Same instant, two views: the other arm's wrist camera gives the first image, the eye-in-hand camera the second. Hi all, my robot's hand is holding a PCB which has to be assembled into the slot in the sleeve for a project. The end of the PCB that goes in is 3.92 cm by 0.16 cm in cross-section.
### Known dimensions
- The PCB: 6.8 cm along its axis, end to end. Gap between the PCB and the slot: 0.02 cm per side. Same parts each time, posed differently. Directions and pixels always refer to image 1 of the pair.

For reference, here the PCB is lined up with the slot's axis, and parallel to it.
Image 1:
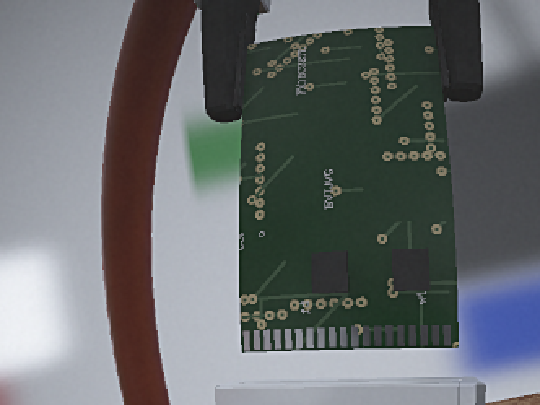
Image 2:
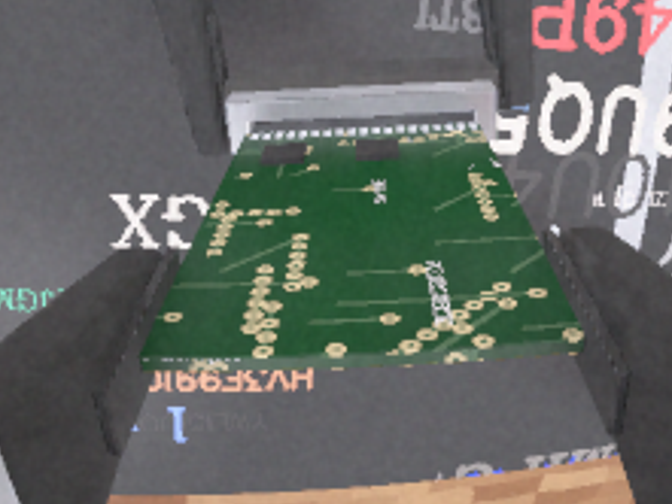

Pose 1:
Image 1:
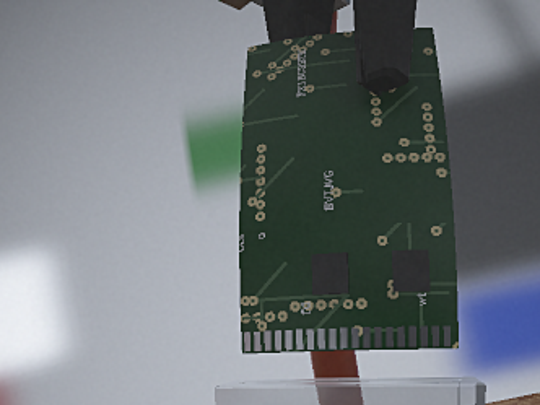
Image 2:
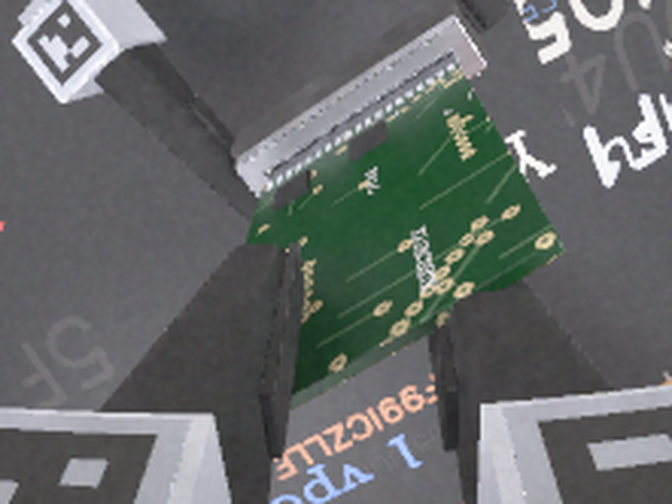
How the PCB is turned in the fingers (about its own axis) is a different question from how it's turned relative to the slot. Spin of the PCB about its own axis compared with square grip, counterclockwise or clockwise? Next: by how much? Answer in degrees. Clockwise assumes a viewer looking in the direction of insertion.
Counterclockwise, 31°

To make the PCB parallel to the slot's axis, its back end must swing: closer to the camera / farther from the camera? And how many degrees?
0°

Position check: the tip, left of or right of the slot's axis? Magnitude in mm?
Right, 0.1 mm

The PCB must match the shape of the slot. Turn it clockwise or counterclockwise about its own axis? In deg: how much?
0°
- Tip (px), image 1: (347,350)

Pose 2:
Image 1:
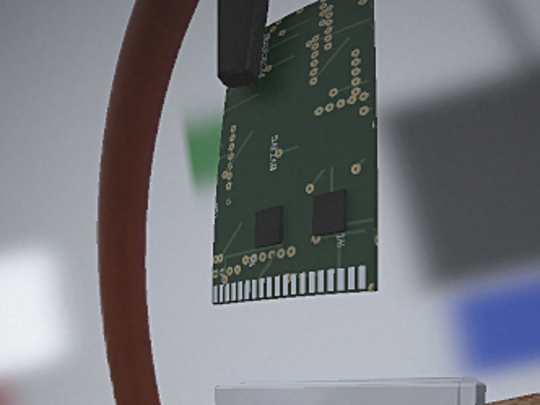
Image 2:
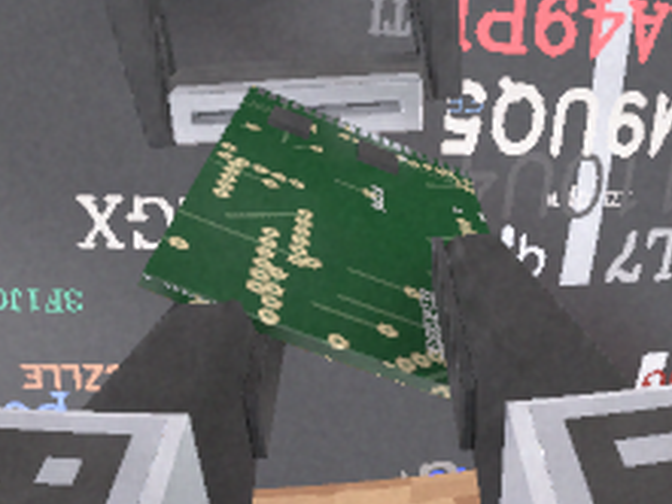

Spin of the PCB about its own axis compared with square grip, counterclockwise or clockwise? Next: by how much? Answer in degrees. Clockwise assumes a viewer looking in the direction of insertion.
Clockwise, 26°

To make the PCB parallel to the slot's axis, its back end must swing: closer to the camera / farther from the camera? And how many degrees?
Closer, 1°

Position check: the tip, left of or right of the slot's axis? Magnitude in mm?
Left, 11.4 mm

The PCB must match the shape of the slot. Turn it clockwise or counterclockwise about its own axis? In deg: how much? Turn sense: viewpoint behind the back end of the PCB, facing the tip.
Counterclockwise, 26°
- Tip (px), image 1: (281,298)

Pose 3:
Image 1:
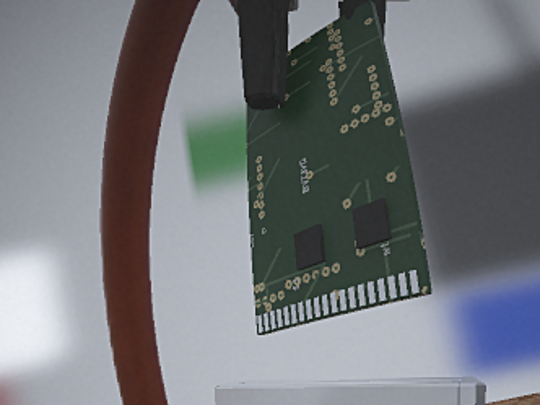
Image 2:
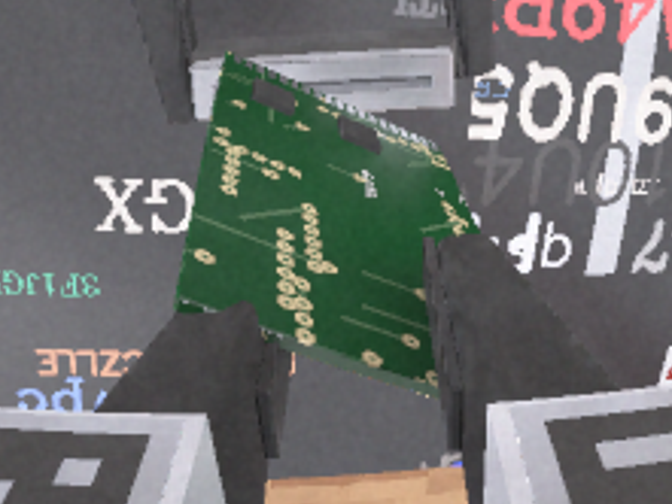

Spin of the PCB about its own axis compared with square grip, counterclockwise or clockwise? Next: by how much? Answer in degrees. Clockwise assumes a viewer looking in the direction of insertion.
Clockwise, 30°

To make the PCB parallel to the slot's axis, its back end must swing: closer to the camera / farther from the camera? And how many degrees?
Closer, 8°

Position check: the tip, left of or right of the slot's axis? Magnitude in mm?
Left, 2.6 mm

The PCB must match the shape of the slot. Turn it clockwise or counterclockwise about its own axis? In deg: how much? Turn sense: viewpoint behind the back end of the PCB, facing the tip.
Counterclockwise, 30°
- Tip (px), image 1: (331,316)
